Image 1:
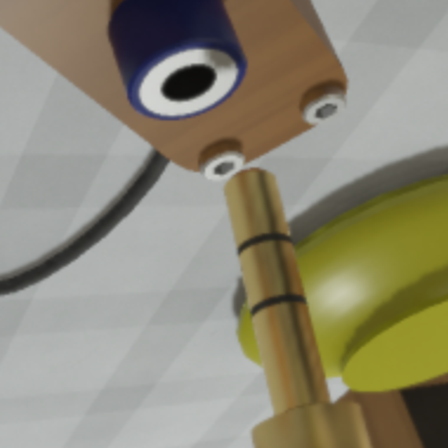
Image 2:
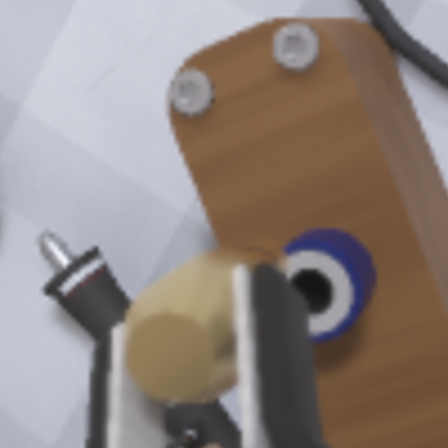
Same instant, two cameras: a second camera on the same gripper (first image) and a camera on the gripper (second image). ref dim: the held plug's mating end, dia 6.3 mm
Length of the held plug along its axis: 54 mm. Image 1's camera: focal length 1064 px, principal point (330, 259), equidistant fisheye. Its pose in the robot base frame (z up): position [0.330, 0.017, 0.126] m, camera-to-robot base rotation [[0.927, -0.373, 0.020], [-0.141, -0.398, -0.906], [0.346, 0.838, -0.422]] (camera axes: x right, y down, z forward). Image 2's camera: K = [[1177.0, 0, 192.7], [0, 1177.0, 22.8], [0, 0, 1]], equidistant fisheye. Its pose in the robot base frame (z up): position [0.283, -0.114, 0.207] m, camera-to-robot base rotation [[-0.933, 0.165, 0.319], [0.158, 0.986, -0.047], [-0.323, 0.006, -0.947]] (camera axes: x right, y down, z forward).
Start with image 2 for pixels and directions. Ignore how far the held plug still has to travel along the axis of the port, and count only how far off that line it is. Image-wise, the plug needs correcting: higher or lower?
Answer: Lower
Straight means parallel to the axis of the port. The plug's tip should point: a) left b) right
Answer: b
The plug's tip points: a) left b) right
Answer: a
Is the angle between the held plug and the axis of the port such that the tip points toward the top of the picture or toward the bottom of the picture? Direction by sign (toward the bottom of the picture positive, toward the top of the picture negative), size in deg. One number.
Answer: +3
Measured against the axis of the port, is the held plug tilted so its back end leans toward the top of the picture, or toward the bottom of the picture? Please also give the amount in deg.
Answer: 3° up
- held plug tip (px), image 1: (248, 177)
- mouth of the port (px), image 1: (188, 82)
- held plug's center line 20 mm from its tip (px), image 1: (285, 335)
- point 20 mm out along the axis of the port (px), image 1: (240, 223)
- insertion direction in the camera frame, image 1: [-0.35, -0.84, 0.42]
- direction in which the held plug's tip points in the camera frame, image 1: [-0.23, -0.89, 0.39]
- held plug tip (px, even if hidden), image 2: (265, 263)
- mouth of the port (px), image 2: (310, 292)
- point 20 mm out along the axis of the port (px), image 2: (272, 329)
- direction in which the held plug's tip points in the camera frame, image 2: [0.21, 0.05, 0.98]
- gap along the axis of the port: 11.0 mm
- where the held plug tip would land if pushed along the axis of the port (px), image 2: (286, 247)
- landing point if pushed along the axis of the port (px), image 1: (220, 105)
